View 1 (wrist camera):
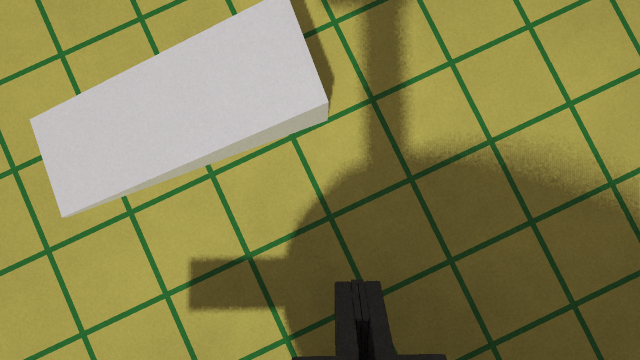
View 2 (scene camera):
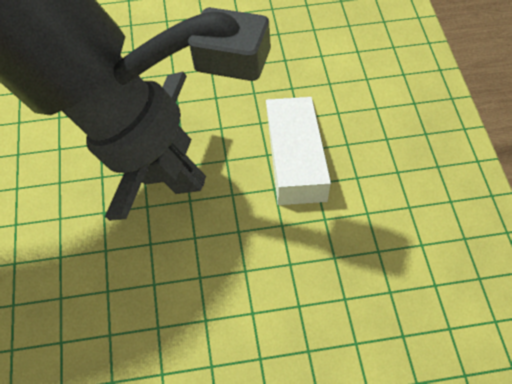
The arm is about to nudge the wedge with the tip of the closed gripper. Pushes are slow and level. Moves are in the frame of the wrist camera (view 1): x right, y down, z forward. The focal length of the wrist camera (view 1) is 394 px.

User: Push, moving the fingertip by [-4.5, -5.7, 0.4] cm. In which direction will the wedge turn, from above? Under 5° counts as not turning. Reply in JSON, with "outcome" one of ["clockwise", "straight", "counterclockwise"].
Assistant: {"outcome": "straight"}

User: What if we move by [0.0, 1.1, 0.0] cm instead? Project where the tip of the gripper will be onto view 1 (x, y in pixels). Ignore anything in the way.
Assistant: [356, 343]
